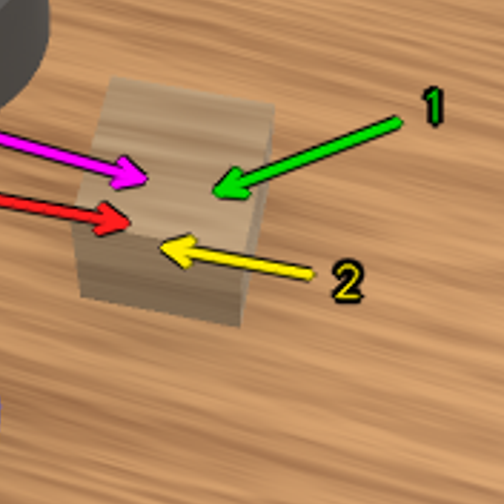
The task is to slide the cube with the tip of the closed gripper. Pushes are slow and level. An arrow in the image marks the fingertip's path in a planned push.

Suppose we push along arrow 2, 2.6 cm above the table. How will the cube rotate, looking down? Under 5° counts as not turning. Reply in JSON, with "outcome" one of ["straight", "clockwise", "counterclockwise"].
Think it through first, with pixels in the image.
The push goes from (309, 274) to (166, 247).
In the image, it goes mostly left.
The center of mass is at (176, 202).
The push's line passes below the center of mass.
Pushing left, below the center of mass, turns it clockwise.
Answer: {"outcome": "clockwise"}
